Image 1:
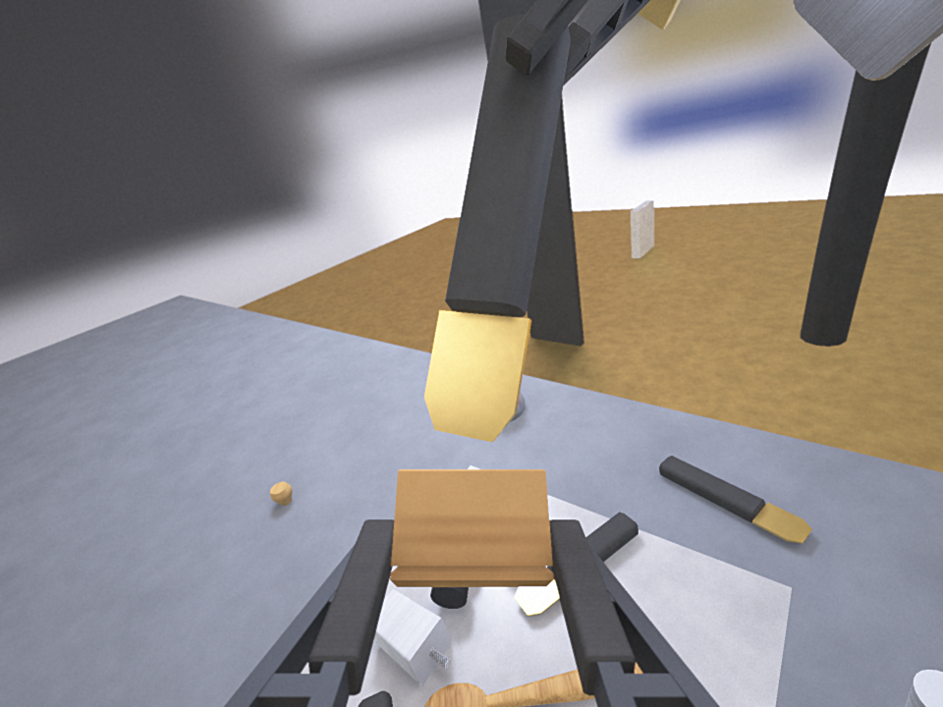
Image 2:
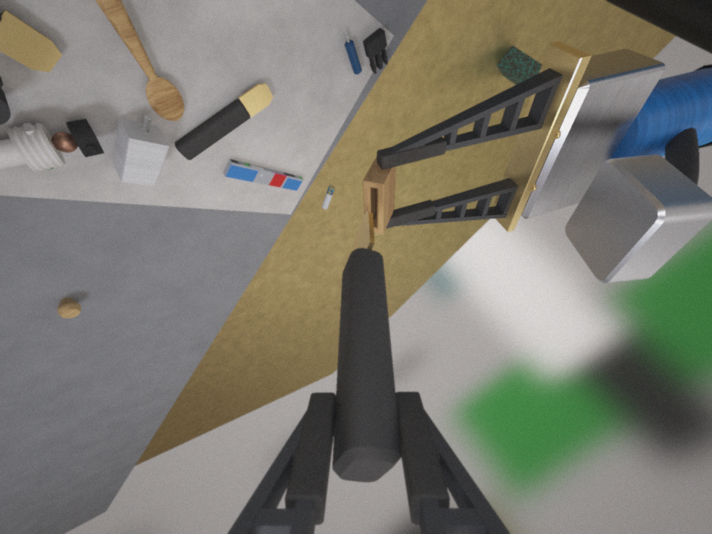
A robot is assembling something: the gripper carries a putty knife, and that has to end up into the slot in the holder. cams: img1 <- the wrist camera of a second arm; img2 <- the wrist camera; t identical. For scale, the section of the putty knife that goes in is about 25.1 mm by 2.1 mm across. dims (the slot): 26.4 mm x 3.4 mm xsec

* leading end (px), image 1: [463, 436]
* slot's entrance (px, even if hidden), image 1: [471, 473]
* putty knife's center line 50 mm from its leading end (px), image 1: [495, 248]
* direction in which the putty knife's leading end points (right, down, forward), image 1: [-0.17, 0.98, -0.08]
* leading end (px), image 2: [361, 224]
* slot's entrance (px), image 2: [373, 209]
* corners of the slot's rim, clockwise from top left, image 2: [369, 188], [376, 189], [376, 228], [370, 227]
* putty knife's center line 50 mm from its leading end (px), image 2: [362, 294]
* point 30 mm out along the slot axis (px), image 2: [353, 250]
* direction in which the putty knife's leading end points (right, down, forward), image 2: [0.00, -0.67, 0.75]
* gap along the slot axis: 10.0 mm
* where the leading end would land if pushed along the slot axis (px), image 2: [368, 211]
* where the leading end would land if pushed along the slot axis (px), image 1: [463, 475]
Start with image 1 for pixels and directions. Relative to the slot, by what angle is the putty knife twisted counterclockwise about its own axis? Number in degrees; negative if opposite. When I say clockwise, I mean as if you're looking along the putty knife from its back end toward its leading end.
-20
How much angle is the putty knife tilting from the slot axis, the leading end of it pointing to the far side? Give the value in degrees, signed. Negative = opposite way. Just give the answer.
+21
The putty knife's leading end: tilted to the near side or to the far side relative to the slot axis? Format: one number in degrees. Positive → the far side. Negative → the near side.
+21
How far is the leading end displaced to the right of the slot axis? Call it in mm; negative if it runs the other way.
-2.1
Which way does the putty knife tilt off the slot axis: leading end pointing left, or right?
left
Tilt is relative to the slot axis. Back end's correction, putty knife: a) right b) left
b
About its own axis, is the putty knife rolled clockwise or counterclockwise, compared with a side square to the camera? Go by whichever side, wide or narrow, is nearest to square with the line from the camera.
clockwise
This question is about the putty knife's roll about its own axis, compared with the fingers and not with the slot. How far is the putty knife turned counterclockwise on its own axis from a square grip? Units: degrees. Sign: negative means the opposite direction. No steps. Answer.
-20
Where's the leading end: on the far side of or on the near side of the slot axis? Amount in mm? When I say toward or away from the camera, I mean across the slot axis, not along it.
far side, 3.1 mm
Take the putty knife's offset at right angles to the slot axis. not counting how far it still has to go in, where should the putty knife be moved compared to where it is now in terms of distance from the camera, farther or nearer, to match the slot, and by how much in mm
nearer, 3.1 mm
